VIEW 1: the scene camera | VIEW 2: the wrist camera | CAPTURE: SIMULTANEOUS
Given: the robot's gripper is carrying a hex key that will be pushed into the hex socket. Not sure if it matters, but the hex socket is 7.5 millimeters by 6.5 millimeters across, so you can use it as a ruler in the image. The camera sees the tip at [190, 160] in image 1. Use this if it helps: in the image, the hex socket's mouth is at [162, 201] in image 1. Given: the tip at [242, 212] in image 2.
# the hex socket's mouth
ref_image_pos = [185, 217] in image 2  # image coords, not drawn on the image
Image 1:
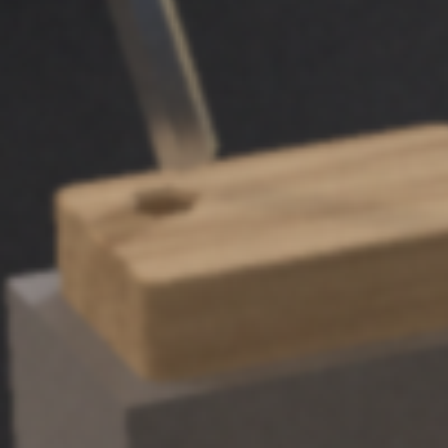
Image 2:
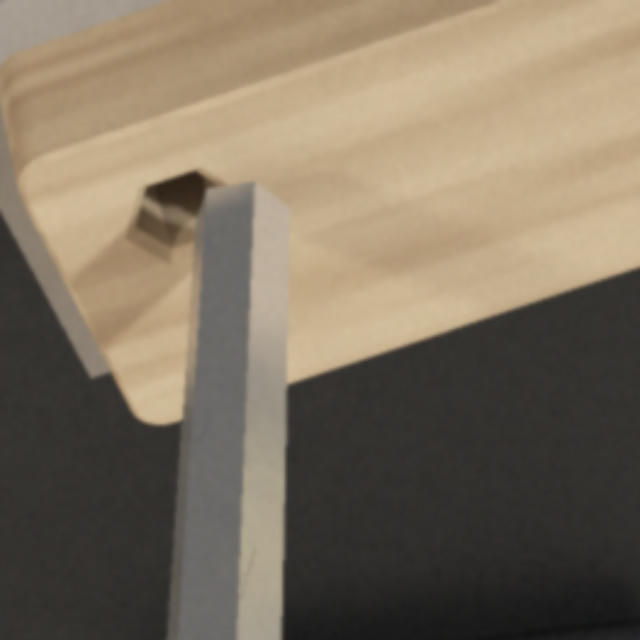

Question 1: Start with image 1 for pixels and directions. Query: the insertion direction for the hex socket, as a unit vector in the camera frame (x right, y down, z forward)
[-0.03, 0.94, 0.35]
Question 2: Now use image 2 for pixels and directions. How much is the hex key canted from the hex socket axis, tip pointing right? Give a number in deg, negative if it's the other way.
14
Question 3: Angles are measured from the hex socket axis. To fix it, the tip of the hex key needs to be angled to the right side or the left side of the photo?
It needs to be angled to the left side.
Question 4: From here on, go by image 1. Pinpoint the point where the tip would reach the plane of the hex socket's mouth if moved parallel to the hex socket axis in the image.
[191, 189]
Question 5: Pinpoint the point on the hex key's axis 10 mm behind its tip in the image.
[165, 83]
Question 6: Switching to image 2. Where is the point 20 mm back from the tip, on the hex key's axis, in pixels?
[232, 433]
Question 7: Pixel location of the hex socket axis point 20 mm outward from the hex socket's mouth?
[244, 420]
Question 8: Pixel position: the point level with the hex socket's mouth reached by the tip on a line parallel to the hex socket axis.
[232, 179]
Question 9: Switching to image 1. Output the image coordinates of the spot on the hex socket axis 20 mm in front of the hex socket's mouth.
[156, 36]
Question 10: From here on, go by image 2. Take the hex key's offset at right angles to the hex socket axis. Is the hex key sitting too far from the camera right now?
No
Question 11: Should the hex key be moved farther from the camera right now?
Yes
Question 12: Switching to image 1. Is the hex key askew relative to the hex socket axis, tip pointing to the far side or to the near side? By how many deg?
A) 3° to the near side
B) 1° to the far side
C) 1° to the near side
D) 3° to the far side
D
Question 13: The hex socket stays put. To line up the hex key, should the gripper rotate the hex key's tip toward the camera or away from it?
Rotate the tip 3° toward the camera.
